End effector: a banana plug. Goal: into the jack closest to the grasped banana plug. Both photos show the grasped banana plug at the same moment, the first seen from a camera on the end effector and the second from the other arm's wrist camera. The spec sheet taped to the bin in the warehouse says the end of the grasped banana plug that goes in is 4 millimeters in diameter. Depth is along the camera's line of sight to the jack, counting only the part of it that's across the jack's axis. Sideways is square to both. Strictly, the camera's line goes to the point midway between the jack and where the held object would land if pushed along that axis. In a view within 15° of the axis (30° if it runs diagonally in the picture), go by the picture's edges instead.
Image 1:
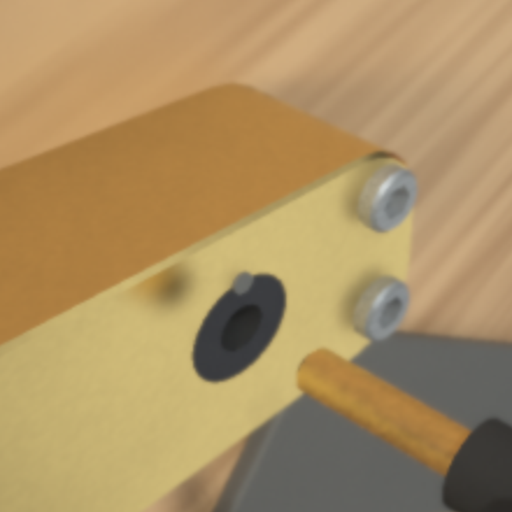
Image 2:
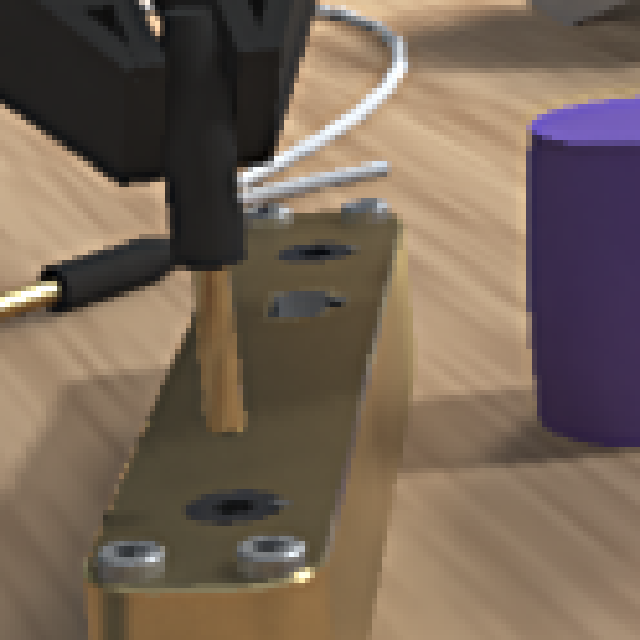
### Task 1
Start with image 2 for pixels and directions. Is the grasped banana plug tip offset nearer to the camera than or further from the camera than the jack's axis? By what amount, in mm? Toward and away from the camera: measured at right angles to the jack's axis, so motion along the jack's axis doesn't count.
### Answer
0.0 mm
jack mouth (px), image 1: (241, 327)
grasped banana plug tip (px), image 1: (308, 366)
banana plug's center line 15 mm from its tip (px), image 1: (443, 445)
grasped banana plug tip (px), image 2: (226, 430)
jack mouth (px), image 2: (233, 507)
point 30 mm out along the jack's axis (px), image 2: (205, 223)
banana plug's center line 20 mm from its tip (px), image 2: (207, 241)
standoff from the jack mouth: 8.2 mm
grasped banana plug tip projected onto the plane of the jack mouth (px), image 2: (233, 507)
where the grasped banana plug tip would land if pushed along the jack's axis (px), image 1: (241, 327)
